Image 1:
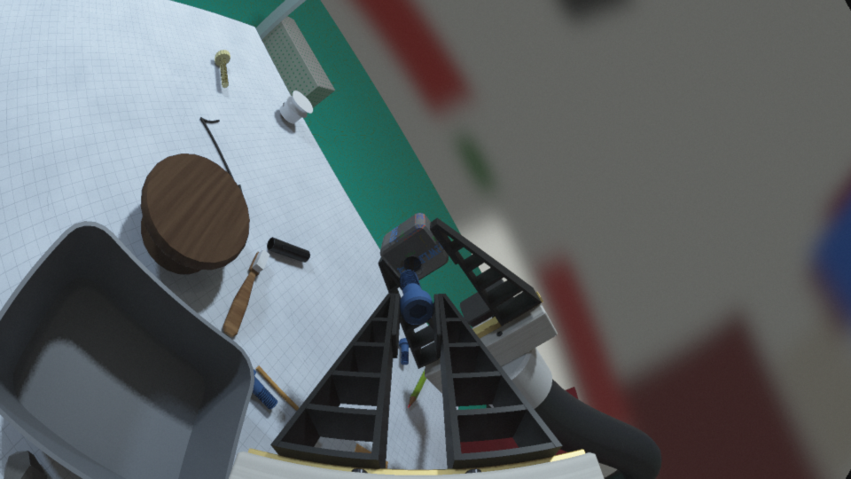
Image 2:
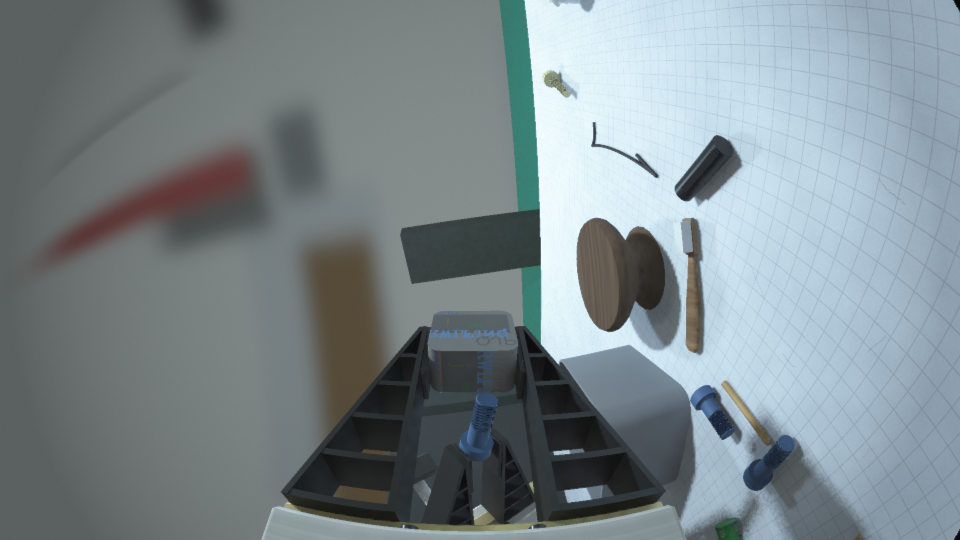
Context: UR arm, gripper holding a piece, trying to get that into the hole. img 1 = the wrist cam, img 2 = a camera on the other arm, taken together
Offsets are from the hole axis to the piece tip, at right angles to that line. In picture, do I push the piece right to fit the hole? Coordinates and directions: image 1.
Yes
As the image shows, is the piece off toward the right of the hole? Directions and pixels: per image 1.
No
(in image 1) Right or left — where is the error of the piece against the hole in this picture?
Left
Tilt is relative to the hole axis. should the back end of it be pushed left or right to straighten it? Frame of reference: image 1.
left
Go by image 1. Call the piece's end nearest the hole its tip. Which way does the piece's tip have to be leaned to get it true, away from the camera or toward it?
Toward
